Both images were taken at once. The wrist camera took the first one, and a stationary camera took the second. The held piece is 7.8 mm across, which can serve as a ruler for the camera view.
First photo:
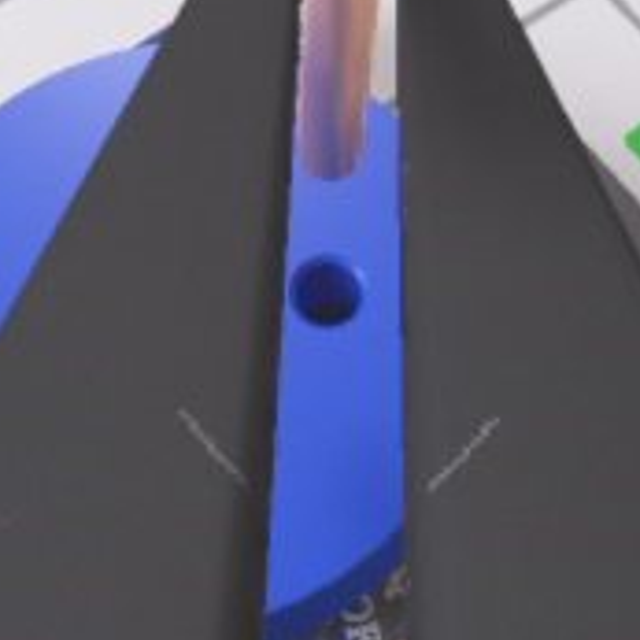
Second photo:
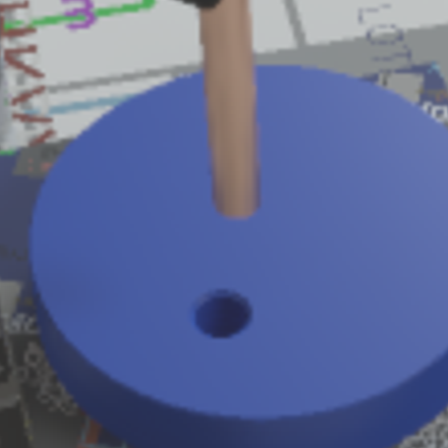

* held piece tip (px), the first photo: [329, 151]
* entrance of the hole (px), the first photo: [328, 291]
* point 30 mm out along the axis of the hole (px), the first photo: [329, 184]
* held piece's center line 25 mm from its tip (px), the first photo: [338, 36]
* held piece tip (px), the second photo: [237, 199]
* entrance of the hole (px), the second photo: [220, 314]
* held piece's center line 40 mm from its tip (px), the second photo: [225, 26]
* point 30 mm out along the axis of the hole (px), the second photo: [214, 195]
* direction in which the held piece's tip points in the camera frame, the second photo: [0.08, 0.64, 0.77]
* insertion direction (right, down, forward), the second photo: [0.06, 0.66, 0.75]
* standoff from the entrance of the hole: 31 mm
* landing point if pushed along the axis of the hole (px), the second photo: [242, 321]
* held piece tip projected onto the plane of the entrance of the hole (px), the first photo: [328, 263]

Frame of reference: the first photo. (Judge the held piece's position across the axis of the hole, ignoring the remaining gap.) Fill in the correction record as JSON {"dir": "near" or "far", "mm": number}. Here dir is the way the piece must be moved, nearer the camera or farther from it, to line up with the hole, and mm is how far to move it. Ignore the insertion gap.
{"dir": "near", "mm": 4}

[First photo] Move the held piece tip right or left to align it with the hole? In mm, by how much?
0 mm

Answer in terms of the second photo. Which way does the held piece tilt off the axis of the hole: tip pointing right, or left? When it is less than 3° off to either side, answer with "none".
none
